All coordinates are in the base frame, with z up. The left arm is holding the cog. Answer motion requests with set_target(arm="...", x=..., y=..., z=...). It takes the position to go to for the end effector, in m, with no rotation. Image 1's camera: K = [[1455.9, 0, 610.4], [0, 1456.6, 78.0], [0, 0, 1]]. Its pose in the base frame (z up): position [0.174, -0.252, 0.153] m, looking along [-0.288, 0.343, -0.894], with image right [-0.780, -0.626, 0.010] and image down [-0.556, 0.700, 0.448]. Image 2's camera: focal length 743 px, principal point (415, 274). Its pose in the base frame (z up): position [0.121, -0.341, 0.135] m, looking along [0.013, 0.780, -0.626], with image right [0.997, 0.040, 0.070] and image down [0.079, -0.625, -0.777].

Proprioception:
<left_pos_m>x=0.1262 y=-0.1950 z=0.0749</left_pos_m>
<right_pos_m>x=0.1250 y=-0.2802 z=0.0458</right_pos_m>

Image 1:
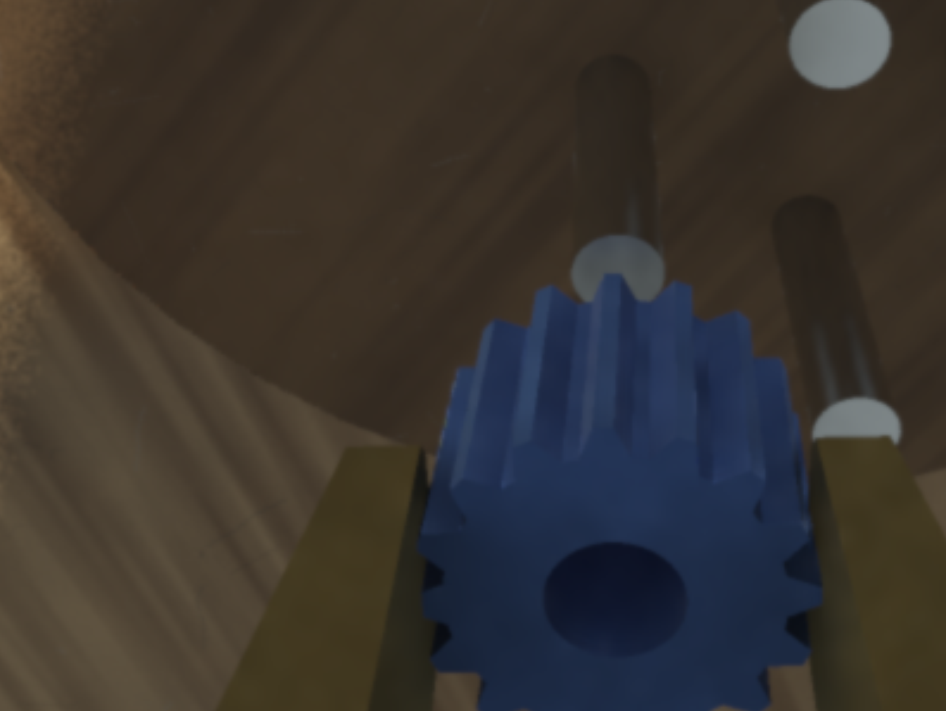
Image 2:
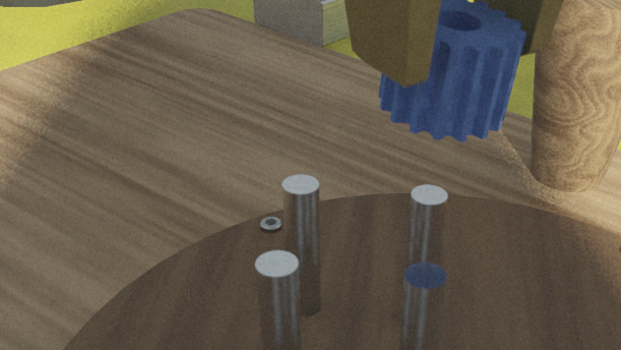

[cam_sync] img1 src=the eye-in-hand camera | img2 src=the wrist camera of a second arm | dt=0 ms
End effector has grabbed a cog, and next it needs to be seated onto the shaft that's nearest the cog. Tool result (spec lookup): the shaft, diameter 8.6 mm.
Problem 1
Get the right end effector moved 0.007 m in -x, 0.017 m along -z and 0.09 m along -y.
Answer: set_target(arm="right", x=0.1180, y=-0.3702, z=0.0288)
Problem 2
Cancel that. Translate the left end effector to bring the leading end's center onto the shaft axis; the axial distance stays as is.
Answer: set_target(arm="left", x=0.1255, y=-0.1941, z=0.0749)
